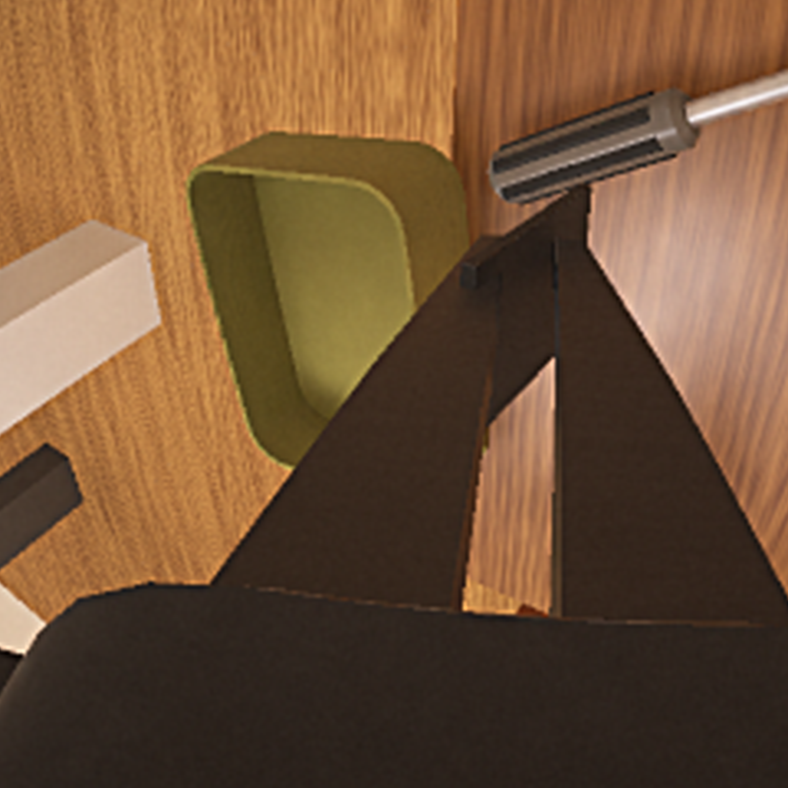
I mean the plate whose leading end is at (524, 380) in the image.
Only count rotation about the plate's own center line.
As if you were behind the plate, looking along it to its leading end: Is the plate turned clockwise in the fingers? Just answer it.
yes
